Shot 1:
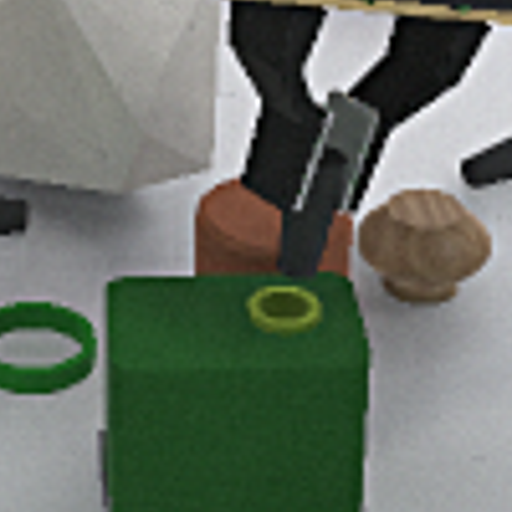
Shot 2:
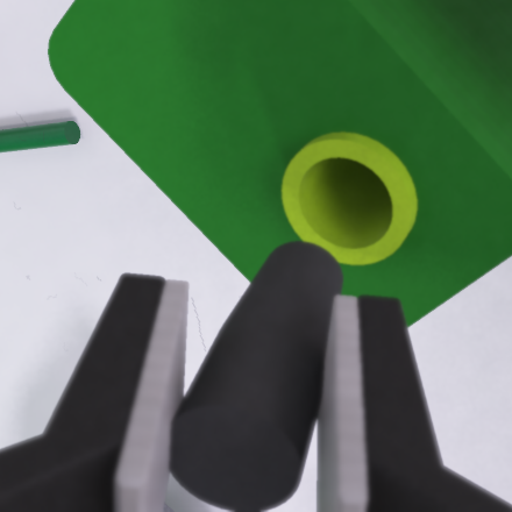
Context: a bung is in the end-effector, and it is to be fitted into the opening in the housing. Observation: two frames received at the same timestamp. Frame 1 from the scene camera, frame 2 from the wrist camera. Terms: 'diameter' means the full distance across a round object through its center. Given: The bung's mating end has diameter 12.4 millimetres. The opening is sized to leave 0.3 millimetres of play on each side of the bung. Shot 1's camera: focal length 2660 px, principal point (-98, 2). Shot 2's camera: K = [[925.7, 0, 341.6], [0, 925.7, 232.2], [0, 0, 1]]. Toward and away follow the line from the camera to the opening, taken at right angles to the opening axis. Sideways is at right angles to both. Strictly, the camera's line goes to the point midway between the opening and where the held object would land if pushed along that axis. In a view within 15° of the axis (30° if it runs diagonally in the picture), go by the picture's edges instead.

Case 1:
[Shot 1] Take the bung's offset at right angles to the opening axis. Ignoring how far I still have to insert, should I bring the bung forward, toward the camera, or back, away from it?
I should bring it back.
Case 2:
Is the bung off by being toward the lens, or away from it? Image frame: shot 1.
Toward the lens, 3 mm.
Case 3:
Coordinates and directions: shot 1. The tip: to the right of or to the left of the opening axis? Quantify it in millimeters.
right, 3 mm
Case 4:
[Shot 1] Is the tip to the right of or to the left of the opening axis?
right
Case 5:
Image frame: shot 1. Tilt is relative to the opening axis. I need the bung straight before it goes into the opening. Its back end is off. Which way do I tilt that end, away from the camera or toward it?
Toward the camera.
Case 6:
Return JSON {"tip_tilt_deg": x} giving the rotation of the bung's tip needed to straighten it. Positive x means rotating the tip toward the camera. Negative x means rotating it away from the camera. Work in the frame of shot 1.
{"tip_tilt_deg": -7}
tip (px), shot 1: (296, 270)
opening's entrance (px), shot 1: (284, 305)
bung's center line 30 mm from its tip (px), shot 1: (319, 160)
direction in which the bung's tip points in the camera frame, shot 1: [-0.13, 0.92, 0.37]
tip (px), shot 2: (303, 275)
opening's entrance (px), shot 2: (345, 204)
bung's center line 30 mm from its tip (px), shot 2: (235, 450)
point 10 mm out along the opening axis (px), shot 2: (315, 239)
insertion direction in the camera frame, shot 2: [0.35, -0.45, 0.82]
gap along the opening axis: 12 mm
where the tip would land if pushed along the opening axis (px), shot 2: (340, 229)
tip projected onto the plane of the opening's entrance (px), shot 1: (294, 313)
